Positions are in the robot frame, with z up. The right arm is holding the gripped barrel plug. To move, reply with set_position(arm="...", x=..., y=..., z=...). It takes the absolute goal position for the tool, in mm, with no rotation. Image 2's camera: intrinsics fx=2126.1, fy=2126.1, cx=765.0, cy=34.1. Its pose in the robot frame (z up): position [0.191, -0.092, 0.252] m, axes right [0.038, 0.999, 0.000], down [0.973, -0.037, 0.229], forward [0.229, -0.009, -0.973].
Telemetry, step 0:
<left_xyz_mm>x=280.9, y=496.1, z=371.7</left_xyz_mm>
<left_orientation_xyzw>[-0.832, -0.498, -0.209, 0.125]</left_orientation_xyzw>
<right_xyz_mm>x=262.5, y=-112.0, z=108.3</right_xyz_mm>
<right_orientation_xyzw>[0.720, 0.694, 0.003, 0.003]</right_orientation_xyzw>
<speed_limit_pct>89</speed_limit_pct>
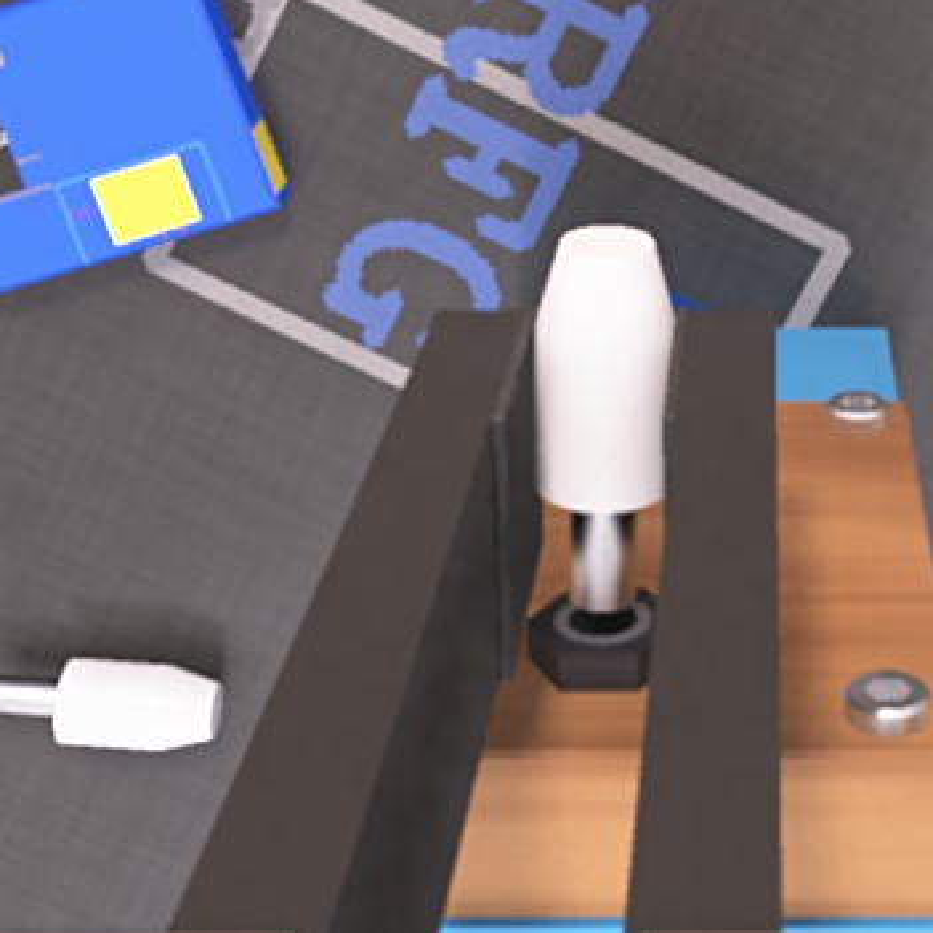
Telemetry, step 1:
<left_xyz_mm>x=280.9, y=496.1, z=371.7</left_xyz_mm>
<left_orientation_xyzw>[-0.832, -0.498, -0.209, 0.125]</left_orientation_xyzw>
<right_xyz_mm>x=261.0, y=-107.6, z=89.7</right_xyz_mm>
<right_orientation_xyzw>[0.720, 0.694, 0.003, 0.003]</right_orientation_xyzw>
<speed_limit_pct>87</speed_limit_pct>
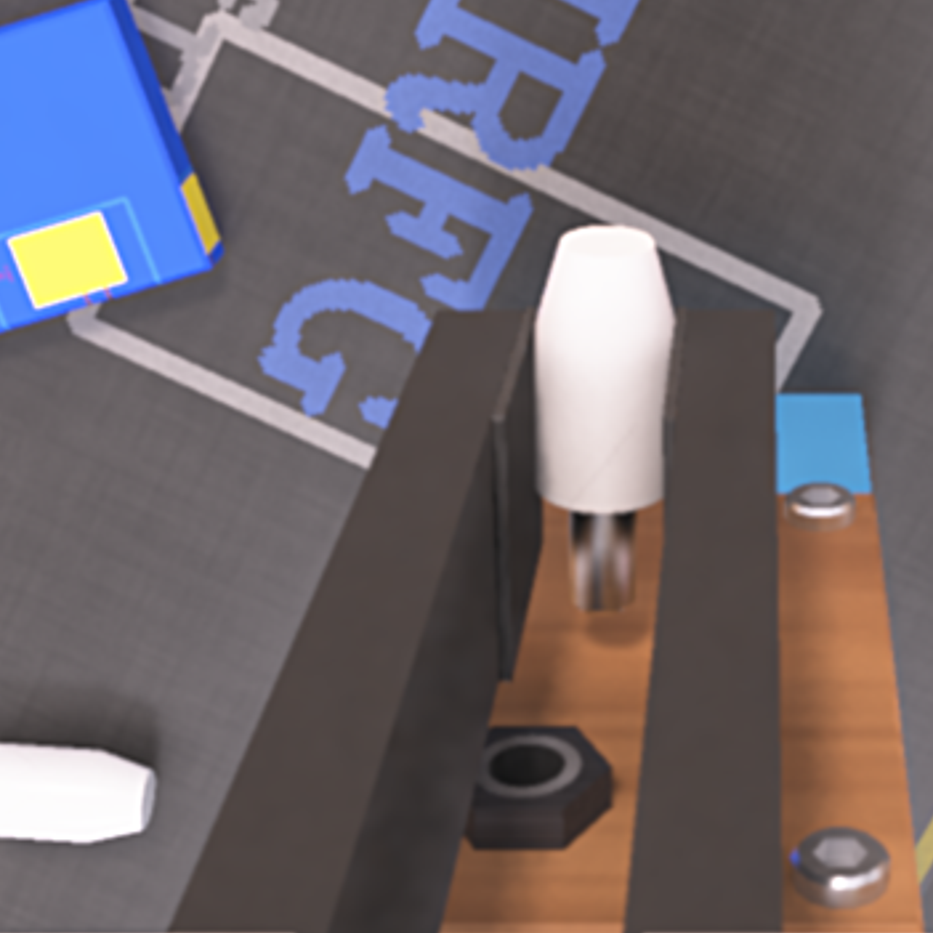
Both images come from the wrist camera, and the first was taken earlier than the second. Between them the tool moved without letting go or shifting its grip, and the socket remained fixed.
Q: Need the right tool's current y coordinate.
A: -107.6 mm

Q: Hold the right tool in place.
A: set_position(arm="right", x=261.0, y=-107.6, z=89.7)

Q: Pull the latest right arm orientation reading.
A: [0.720, 0.694, 0.003, 0.003]
